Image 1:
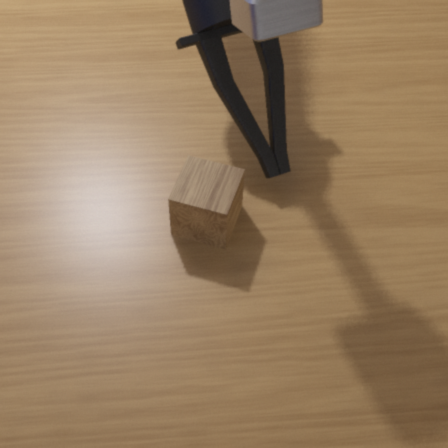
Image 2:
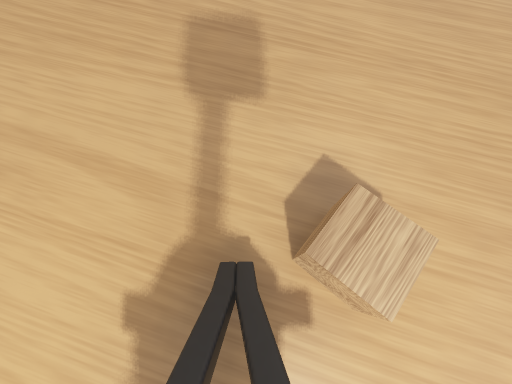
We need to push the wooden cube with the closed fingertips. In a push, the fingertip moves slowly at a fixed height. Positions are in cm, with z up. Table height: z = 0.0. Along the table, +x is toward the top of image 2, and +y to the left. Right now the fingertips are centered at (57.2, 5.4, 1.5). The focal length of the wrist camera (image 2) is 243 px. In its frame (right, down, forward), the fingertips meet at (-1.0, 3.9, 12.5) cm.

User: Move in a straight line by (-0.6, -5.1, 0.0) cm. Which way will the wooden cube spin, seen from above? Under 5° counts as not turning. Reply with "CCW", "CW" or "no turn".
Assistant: CCW

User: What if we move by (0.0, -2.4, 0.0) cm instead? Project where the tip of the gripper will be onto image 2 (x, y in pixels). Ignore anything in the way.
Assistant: (283, 268)

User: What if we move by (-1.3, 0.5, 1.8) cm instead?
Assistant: (222, 299)
